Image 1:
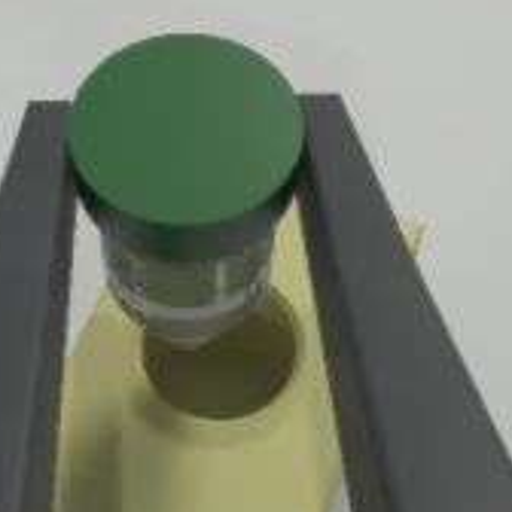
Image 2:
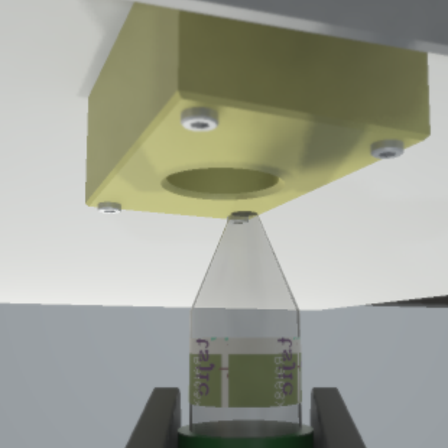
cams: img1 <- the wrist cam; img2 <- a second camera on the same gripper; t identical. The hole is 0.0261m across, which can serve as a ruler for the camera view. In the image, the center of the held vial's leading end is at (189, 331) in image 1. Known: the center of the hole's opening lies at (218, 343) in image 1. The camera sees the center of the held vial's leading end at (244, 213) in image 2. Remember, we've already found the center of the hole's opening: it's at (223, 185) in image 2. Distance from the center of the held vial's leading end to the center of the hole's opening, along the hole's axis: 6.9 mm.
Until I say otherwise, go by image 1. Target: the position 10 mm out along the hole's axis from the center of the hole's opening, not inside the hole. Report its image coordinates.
(219, 315)

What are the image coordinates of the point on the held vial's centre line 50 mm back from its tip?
(186, 156)

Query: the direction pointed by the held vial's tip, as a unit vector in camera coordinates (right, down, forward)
[0.01, 0.60, 0.80]

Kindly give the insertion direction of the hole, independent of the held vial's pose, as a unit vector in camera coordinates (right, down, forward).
[0.00, 0.59, 0.81]

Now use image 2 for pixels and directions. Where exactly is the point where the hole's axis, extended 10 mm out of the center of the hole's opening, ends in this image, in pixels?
(222, 227)

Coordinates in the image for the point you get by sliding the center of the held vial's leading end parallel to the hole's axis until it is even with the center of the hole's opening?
(244, 184)

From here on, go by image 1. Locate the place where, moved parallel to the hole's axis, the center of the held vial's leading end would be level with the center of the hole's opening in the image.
(189, 349)

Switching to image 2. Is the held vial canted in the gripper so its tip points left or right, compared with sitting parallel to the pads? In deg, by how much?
left, 0.4°

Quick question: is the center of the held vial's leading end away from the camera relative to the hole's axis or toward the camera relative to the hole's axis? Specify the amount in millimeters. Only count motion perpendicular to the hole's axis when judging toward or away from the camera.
toward, 1 mm

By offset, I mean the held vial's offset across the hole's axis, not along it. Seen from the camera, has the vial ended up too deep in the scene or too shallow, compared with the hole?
Too shallow

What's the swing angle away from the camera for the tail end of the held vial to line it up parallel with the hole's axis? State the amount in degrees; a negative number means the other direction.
-0.5
